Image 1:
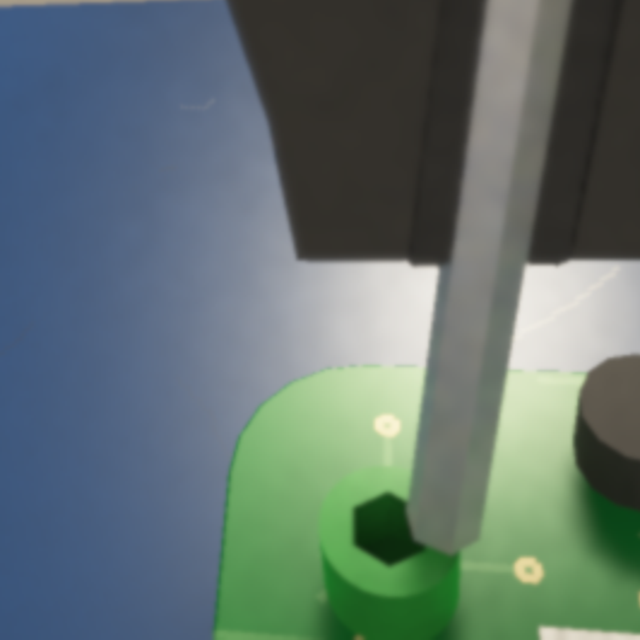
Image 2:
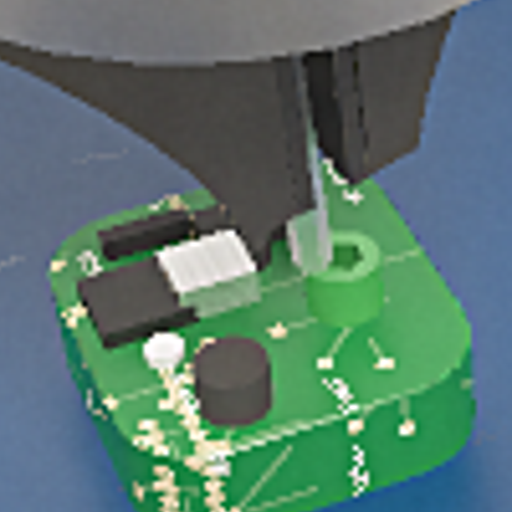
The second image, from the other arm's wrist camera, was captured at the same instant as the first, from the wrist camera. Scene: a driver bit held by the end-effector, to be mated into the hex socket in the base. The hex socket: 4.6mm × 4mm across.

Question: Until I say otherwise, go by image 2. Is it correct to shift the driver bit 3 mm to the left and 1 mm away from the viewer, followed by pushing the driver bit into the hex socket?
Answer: No. That move goes the wrong way. Tilt the driver bit's upper end 15 deg away from the viewer, pivoting on its tip. Twist it 10 deg clockwise, as seen from its upper end. Move the driver bit 3 mm to the right and 1 mm away from the viewer. Then push it straight in.
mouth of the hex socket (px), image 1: (389, 528)
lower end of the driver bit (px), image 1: (441, 528)
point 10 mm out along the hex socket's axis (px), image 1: (385, 425)
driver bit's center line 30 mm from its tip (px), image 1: (515, 36)
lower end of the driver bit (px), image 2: (313, 259)
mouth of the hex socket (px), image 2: (341, 256)
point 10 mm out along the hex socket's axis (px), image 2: (333, 178)
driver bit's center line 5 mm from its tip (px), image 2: (308, 231)
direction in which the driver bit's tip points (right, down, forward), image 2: [0.04, 0.55, 0.84]
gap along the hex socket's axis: 1 mm
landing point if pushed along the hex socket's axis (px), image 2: (314, 264)
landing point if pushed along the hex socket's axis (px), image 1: (441, 533)
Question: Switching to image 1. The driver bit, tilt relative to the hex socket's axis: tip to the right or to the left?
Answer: left
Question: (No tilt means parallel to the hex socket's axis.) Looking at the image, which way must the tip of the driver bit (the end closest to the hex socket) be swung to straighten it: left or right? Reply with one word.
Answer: right
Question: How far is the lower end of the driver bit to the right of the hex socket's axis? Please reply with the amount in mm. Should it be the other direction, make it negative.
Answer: 3
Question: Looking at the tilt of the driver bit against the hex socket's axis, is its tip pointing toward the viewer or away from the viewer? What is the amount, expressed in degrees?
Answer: toward, 14 deg
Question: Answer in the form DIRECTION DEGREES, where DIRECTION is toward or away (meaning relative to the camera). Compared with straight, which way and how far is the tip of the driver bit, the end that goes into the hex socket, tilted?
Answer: toward 14
